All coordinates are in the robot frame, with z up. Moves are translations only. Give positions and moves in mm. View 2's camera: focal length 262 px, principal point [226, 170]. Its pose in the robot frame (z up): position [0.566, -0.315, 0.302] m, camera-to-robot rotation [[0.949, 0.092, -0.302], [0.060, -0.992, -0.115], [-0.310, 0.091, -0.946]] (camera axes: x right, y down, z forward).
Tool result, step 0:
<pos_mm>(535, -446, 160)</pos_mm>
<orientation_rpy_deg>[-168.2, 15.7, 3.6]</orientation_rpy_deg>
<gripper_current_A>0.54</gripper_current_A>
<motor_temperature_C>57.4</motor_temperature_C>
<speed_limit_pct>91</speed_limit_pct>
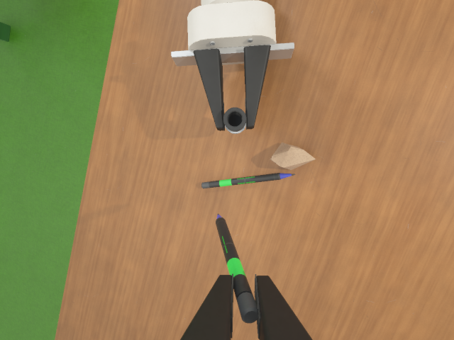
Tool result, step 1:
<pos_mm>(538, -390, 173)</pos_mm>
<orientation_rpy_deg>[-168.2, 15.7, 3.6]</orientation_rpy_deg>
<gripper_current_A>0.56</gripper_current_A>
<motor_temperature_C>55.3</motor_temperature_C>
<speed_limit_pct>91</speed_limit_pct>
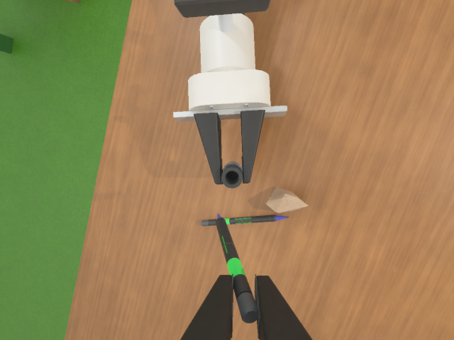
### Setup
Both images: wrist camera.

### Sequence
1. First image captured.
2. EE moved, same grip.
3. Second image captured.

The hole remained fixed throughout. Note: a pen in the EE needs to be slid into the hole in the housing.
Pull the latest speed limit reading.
91%
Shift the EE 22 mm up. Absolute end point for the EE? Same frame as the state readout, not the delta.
(538, -390, 195)
